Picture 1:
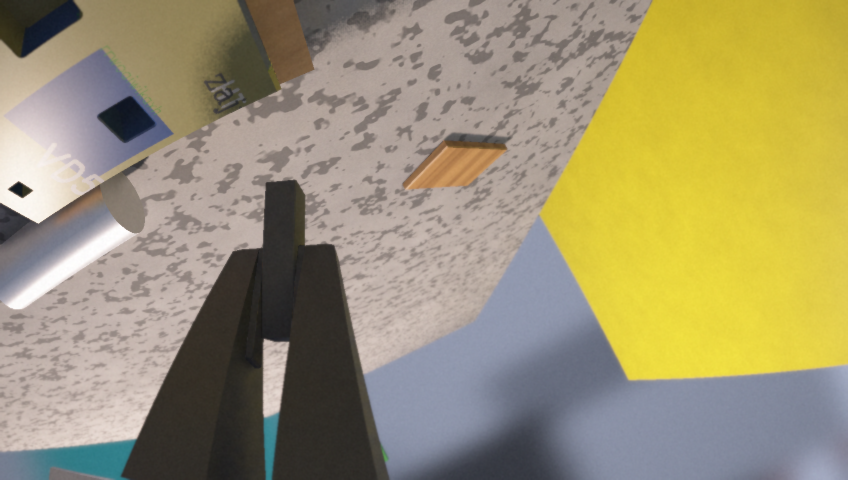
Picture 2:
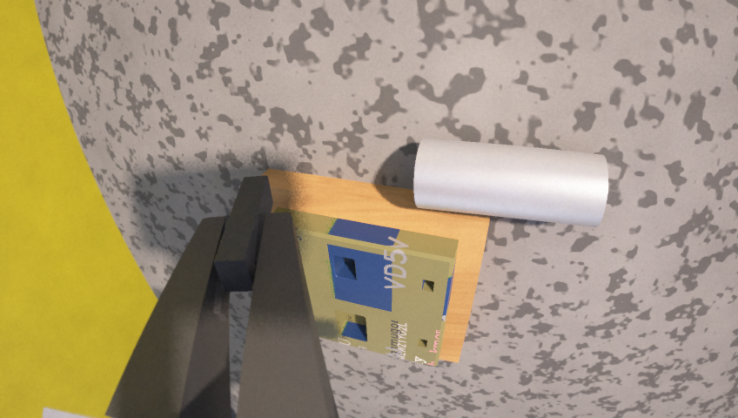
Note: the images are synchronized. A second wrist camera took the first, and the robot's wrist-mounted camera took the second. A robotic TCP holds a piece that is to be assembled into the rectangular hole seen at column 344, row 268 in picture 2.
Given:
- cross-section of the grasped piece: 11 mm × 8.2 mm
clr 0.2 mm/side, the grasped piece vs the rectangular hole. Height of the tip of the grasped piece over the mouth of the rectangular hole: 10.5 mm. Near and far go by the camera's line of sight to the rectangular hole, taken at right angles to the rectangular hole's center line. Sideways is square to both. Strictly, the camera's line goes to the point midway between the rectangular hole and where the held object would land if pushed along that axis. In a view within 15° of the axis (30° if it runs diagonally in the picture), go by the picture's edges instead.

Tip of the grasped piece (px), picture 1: [286, 189]
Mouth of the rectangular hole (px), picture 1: [127, 120]
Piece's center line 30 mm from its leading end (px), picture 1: [284, 304]
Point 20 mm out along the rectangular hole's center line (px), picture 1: [140, 199]
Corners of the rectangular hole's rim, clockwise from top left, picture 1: [97, 116], [130, 96], [156, 124], [124, 142]
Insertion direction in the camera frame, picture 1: [-0.44, -0.86, 0.28]
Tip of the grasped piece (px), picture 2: [258, 190]
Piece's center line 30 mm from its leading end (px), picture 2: [240, 253]
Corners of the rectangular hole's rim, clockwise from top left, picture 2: [332, 255], [354, 260], [356, 280], [335, 276]
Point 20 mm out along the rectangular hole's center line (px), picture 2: [324, 307]
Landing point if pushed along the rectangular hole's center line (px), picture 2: [274, 173]
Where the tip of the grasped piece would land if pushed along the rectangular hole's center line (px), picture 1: [274, 158]

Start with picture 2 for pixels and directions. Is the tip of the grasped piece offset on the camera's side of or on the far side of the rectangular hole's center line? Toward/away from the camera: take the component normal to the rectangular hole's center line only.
Camera's side

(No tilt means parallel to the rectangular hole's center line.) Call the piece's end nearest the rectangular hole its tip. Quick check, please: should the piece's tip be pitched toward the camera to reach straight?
Yes

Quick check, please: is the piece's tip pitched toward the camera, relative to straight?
No

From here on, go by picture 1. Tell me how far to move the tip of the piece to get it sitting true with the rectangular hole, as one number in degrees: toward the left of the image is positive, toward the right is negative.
21°

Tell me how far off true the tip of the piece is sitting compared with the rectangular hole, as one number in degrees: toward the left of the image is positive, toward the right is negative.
-21°
